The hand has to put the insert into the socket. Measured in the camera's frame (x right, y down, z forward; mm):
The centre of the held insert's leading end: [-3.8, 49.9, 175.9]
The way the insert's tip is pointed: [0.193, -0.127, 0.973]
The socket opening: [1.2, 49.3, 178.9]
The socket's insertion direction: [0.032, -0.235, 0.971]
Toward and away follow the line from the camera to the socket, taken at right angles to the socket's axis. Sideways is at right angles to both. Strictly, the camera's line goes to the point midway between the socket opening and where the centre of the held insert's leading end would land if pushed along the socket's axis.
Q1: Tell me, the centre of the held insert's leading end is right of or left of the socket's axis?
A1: Left
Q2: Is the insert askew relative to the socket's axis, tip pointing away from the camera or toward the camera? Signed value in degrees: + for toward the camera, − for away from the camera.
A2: -5.5
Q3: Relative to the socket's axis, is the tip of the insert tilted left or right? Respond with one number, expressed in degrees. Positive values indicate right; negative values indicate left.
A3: 9.7
